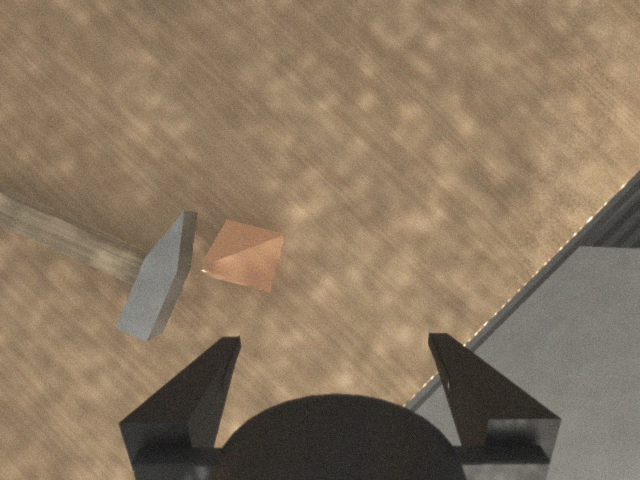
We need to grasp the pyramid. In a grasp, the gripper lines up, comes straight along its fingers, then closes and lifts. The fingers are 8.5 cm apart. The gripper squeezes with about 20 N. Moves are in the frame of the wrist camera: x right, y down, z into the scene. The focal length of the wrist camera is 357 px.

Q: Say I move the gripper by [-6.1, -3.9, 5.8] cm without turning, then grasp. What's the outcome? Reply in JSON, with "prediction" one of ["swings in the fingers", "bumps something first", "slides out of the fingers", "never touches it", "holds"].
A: {"prediction": "holds"}

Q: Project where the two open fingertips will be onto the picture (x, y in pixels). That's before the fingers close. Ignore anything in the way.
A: [162, 251] and [299, 248]

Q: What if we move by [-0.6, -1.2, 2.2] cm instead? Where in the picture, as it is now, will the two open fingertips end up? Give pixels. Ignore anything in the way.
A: [239, 305] and [404, 302]

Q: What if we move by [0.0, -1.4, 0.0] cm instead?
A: [240, 310] and [428, 306]

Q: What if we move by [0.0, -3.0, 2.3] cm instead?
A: [250, 272] and [414, 268]

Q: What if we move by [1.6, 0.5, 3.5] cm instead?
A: [282, 333] and [437, 330]

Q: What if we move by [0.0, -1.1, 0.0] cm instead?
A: [240, 317] and [428, 314]

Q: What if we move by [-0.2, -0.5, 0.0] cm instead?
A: [236, 330] and [423, 327]

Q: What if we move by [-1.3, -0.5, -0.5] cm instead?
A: [208, 333] and [402, 329]

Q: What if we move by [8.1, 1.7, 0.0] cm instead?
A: [417, 379] and [608, 376]
